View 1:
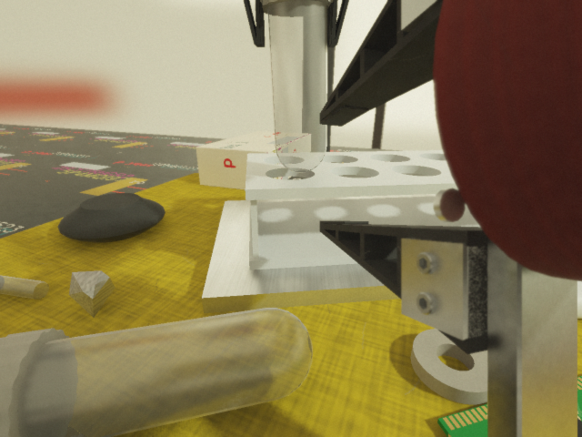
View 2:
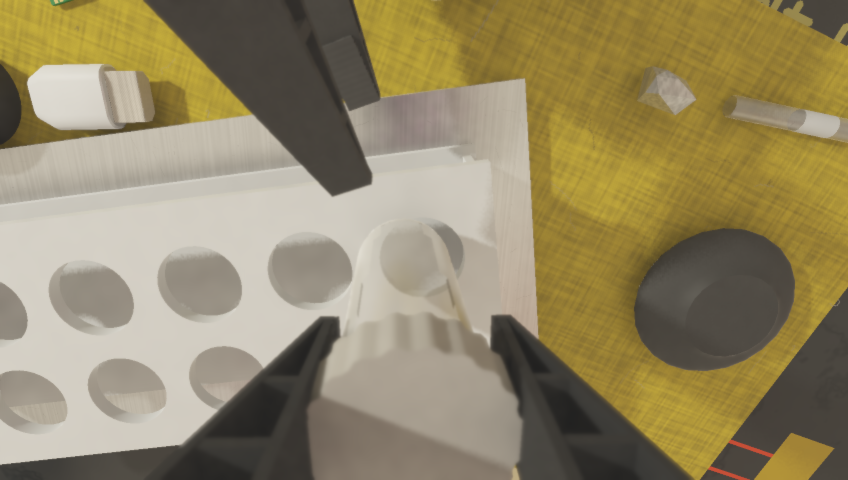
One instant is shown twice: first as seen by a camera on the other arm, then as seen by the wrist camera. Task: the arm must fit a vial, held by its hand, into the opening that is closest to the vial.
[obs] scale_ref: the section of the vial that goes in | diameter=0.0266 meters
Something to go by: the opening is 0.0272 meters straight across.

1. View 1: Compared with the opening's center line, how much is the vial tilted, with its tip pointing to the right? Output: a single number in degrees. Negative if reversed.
+2
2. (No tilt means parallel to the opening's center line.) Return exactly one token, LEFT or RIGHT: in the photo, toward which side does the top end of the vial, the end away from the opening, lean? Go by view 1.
LEFT
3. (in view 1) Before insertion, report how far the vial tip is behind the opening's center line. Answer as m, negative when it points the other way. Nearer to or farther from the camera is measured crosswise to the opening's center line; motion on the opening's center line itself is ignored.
-0.004
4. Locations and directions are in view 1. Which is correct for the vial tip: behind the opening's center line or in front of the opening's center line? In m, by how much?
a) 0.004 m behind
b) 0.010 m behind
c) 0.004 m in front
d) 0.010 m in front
c
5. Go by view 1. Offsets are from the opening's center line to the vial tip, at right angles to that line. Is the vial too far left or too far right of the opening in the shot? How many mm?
Right, 6 mm
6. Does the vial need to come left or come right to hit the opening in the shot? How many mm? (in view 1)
Left, 6 mm
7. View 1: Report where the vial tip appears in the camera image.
x=301, y=171
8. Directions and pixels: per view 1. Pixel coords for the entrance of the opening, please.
x=290, y=173
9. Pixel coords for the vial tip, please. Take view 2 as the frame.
x=402, y=249
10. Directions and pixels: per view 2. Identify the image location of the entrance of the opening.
x=422, y=258
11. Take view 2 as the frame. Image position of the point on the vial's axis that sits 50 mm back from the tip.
x=407, y=329
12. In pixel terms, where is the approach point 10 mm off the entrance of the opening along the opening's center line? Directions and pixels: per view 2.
x=422, y=270
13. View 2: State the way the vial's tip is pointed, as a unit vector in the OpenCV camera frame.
[-0.05, -0.33, 0.94]
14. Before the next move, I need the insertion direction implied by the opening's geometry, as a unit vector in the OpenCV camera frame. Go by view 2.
[-0.01, -0.33, 0.94]
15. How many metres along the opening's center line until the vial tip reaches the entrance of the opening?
0.002 m
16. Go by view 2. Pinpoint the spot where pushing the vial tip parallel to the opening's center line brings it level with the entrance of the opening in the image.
x=402, y=247
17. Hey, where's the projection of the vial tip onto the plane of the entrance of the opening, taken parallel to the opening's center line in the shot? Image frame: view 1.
x=301, y=175
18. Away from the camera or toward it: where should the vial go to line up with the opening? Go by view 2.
Away from it
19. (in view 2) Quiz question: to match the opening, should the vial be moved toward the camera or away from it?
Away from it
